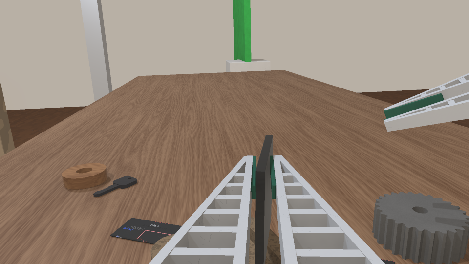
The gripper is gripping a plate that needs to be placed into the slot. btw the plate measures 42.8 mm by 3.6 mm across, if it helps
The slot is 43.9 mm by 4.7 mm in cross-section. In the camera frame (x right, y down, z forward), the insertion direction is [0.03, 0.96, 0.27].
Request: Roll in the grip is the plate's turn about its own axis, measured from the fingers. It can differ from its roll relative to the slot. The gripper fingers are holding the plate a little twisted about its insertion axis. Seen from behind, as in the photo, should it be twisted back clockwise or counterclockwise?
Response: Counterclockwise
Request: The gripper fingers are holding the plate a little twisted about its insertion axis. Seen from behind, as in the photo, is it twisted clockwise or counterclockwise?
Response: Clockwise
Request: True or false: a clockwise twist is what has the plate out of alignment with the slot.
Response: True
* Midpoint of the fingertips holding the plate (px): (263, 161)
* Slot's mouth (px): (264, 246)
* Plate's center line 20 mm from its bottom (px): (264, 204)
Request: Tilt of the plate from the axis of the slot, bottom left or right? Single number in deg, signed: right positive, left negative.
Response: -1
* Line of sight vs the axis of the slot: 55°
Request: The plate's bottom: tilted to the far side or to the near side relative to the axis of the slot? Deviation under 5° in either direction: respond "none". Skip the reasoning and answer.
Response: none
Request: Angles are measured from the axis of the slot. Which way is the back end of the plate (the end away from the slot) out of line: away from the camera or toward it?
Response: Toward it
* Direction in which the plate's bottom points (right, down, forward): [0.01, 0.95, 0.30]
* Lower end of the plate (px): (264, 242)
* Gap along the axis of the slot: 2.4 mm
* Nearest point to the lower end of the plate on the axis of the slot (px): (264, 242)
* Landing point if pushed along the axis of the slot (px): (264, 246)
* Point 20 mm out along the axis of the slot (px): (263, 208)
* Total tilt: 2°
